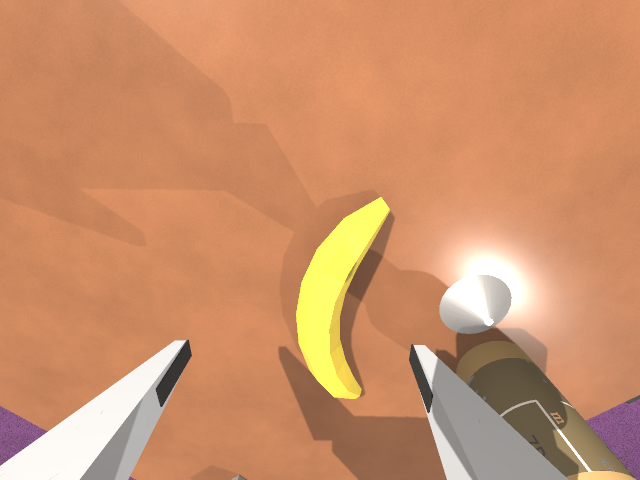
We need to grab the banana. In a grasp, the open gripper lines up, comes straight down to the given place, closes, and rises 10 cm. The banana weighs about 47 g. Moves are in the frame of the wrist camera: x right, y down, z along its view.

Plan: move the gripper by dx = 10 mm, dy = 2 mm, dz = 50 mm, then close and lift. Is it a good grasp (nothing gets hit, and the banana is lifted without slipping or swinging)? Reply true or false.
true

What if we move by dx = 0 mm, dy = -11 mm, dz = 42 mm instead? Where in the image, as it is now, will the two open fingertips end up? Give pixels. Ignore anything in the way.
(222, 302) and (387, 305)

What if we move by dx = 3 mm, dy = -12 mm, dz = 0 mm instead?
(196, 321) and (415, 325)

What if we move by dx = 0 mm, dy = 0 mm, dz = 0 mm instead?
(190, 347) and (410, 352)

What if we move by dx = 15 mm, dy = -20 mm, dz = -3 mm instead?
(221, 303) and (446, 307)
